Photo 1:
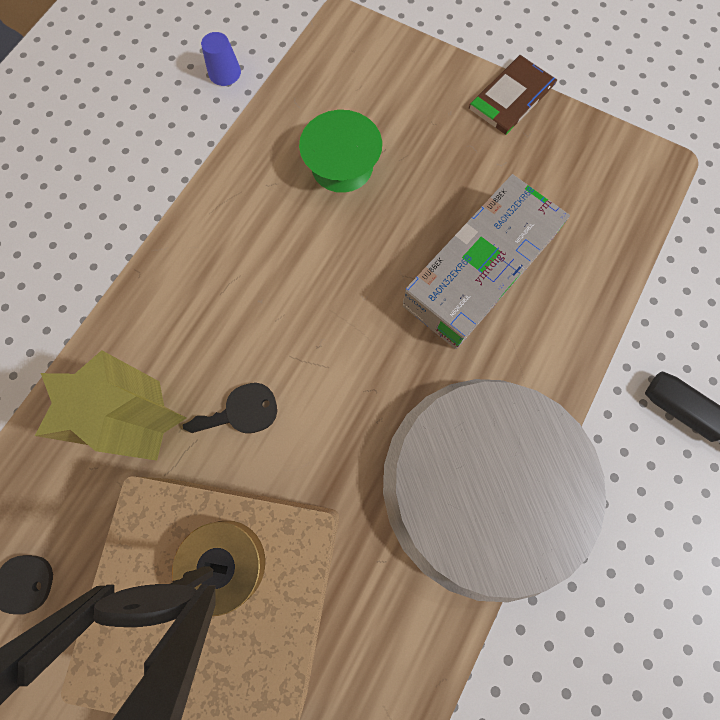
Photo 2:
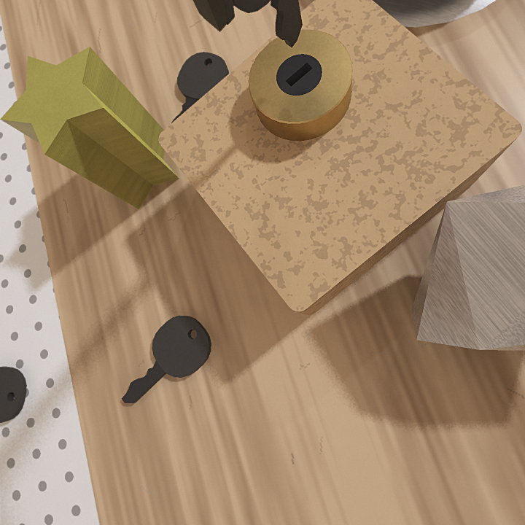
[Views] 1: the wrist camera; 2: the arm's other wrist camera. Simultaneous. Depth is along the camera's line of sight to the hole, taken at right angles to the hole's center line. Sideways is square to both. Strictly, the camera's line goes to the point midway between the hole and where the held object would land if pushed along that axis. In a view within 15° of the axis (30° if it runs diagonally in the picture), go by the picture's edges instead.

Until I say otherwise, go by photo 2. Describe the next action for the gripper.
Tilt the gripped piece's tail end 2.4° right and 10.6° away from the camera, pivoting on its tip. Turn it 10.1° clockwise, as seen from its tail end. Shift the gripped piece 0.6 mm right and 1.0 mm toward the camera. Then slide it straight in.
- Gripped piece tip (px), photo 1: (206, 569)
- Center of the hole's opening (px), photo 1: (215, 568)
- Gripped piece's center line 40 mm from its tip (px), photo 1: (132, 612)
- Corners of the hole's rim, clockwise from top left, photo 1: (205, 562), (228, 566), (226, 574), (203, 570)
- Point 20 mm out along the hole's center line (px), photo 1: (197, 577)
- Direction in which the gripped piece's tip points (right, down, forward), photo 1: [0.15, 0.15, 0.98]
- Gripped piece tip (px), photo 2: (291, 42)
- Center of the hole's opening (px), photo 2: (298, 74)
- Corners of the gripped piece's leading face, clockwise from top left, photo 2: (291, 36), (297, 40), (291, 47), (285, 43)
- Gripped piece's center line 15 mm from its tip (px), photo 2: (282, 3)
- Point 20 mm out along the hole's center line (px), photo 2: (290, 19)
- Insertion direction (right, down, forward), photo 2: [0.20, 0.17, 0.97]
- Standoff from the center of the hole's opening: 11.7 mm
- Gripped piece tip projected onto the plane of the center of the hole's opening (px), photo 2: (296, 72)
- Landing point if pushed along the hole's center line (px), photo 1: (216, 564)
